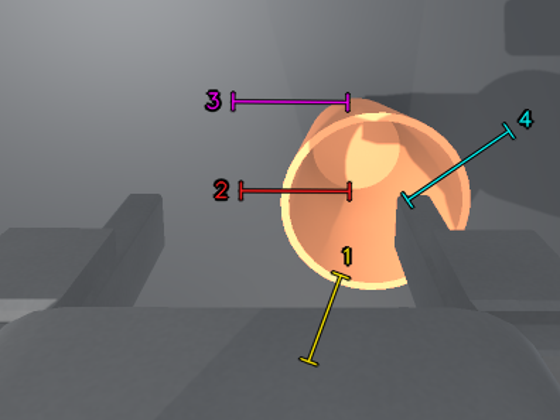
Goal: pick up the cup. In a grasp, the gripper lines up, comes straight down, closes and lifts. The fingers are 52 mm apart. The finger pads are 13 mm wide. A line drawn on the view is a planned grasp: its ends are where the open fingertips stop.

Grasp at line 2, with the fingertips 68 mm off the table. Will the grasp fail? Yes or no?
No
